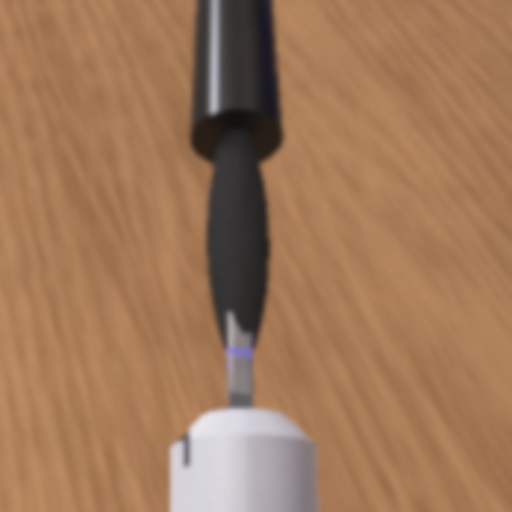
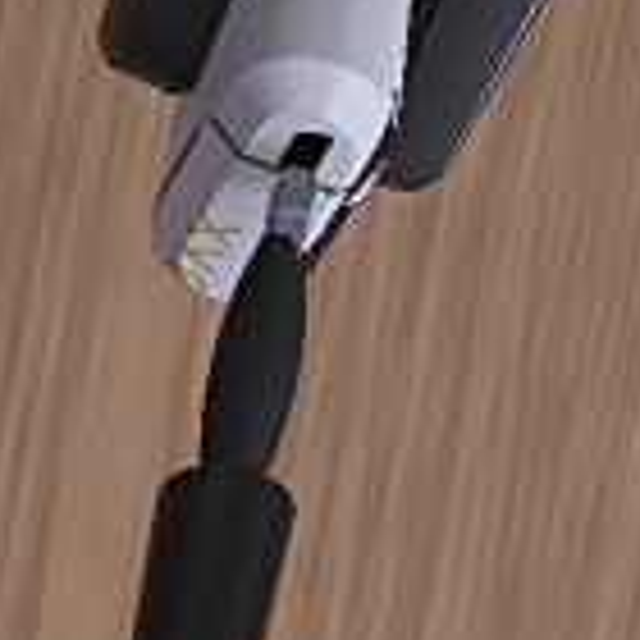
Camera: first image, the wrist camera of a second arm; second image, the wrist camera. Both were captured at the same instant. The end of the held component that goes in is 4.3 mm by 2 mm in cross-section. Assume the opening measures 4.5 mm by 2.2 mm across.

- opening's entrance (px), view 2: [303, 155]
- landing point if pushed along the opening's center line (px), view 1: [240, 420]

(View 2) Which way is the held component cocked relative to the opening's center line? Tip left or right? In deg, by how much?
3° right

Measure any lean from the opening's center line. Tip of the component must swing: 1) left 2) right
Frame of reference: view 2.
1
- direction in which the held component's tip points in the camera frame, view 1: [0.02, 0.91, -0.42]

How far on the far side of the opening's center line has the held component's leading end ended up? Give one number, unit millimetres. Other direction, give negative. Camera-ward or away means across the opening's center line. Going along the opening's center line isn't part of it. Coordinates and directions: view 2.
1.2

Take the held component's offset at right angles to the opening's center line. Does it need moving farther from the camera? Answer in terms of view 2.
No.
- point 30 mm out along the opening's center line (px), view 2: [251, 515]
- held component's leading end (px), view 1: [240, 401]
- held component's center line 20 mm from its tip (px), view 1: [237, 182]
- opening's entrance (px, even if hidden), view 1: [241, 417]

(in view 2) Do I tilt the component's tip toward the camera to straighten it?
No.

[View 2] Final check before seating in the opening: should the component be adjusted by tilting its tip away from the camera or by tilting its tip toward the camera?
It should be adjusted by tilting its tip 9° away from the camera.
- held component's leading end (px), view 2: [293, 183]
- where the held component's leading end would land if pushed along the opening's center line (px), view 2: [296, 167]
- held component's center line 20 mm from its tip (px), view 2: [238, 445]

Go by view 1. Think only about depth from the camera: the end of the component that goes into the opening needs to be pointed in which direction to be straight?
Away from the camera

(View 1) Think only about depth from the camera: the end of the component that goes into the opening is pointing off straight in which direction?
Toward the camera

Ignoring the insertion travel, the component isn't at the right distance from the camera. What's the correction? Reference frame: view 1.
Bring it closer to the camera.

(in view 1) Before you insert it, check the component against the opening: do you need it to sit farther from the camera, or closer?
Closer
